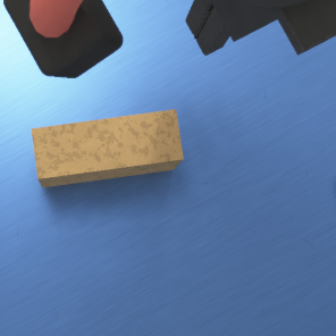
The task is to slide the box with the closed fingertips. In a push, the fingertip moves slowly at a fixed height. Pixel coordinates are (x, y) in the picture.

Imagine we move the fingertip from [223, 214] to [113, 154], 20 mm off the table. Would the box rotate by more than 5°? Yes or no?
Yes
